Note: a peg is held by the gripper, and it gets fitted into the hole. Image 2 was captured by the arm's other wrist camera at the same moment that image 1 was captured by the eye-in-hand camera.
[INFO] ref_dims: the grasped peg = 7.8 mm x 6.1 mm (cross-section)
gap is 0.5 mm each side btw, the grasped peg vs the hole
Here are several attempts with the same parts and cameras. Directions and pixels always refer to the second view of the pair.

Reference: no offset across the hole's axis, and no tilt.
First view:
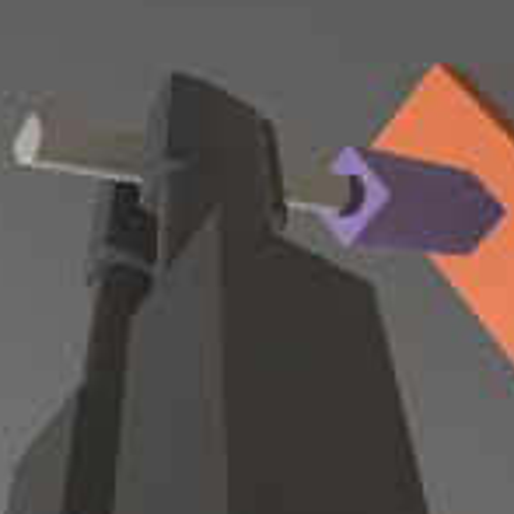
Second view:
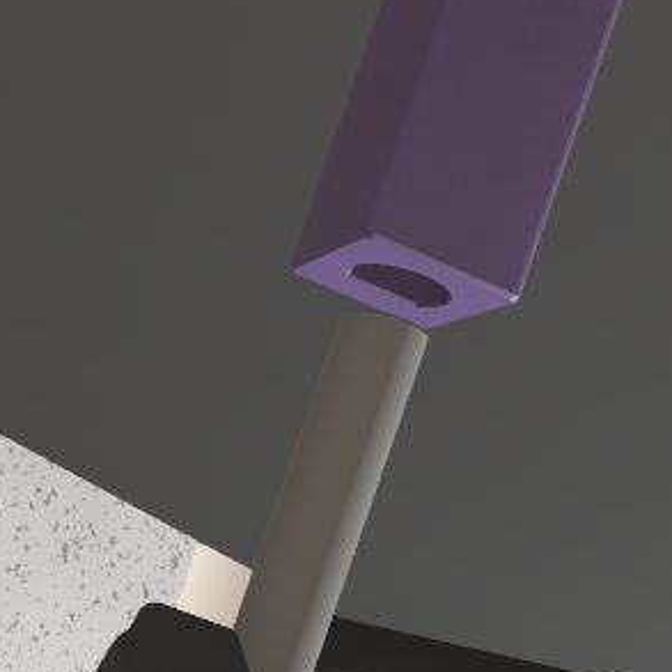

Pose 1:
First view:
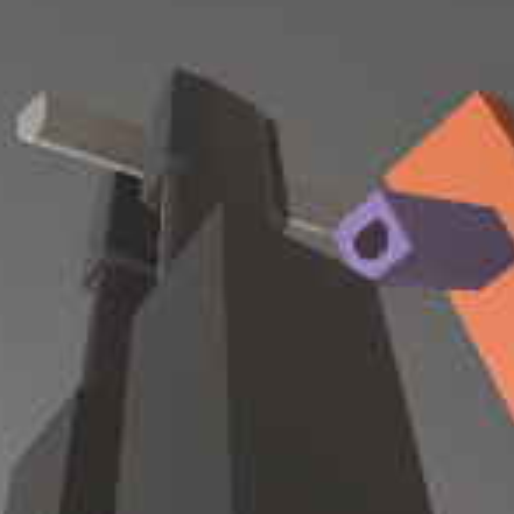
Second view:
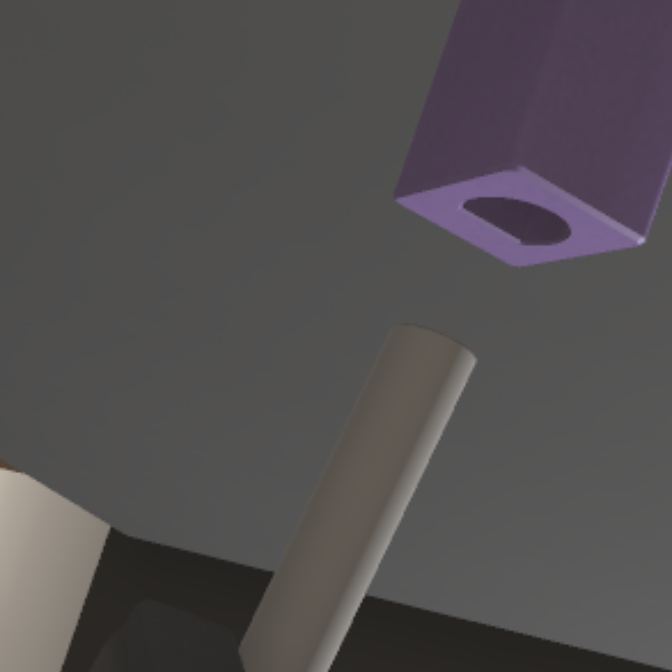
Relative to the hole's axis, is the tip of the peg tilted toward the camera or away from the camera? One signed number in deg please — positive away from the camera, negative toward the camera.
-1
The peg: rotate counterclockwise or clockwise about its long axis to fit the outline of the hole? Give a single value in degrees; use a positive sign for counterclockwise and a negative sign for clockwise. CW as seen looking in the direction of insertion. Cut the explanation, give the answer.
+2
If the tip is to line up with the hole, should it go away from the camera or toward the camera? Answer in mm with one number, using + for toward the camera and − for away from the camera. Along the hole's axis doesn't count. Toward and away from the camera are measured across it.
+4.0

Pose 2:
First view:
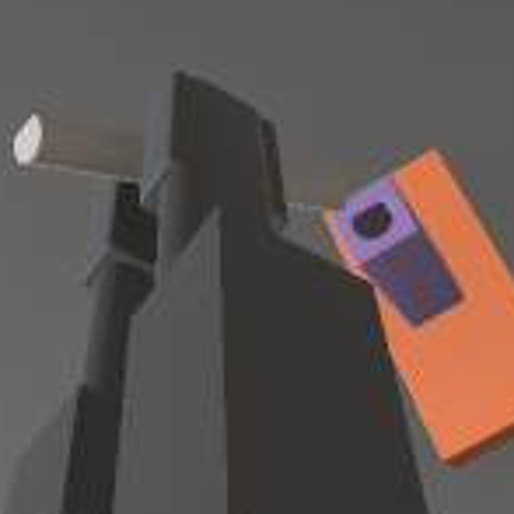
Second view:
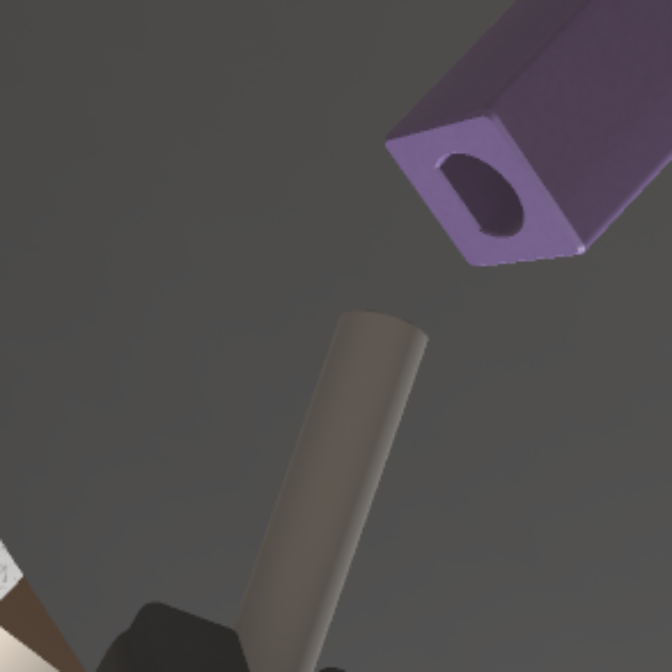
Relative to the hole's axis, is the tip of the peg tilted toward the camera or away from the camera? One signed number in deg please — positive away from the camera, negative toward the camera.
-6
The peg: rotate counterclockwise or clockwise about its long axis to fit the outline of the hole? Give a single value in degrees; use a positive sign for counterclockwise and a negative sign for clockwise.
+1
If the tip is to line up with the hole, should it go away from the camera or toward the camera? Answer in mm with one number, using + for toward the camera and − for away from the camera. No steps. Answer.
+3.4
